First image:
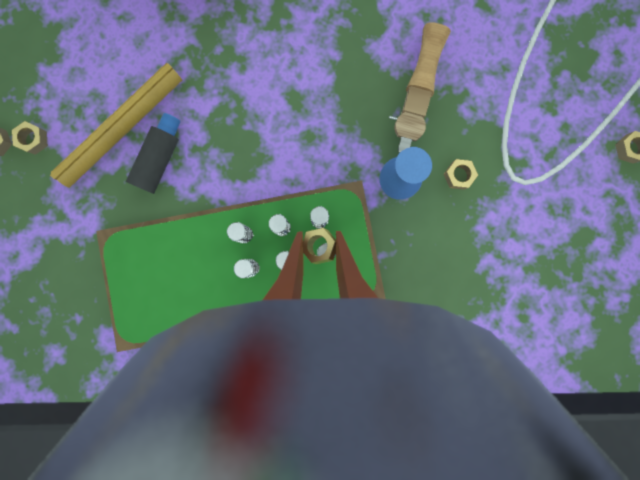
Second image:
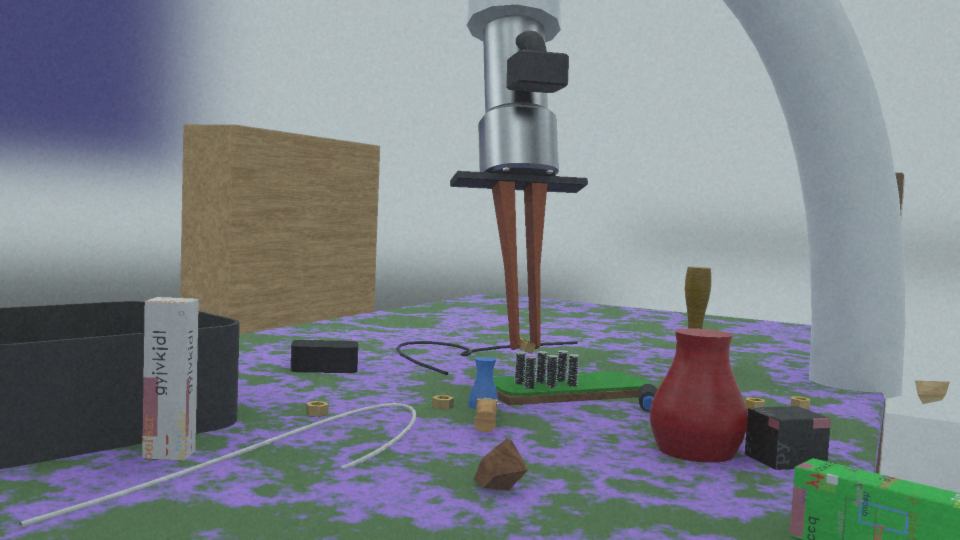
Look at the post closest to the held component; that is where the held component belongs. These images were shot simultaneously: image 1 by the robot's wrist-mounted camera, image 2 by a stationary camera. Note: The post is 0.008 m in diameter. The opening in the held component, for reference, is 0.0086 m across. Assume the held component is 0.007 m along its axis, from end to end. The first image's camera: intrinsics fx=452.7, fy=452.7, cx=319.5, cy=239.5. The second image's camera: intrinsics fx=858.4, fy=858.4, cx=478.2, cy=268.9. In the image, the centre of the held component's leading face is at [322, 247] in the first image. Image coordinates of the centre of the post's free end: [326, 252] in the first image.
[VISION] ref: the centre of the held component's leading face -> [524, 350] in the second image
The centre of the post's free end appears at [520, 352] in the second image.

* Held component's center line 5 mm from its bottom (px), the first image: [318, 245]
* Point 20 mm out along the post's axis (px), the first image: [327, 251]
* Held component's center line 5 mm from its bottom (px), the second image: [526, 343]
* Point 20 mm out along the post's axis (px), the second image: [522, 325]
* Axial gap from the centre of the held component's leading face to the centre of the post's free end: 2 mm
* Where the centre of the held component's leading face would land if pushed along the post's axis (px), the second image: [524, 353]
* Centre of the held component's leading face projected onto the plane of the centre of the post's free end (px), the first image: [322, 247]
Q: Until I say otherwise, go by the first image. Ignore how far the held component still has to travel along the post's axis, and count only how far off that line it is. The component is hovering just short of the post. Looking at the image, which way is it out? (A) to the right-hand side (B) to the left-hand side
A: B
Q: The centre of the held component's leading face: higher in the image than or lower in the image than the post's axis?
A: Higher
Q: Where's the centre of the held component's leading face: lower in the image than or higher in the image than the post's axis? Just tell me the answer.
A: Higher
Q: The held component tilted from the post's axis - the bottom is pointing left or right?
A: Right
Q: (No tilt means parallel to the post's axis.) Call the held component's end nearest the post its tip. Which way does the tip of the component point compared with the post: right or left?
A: Right
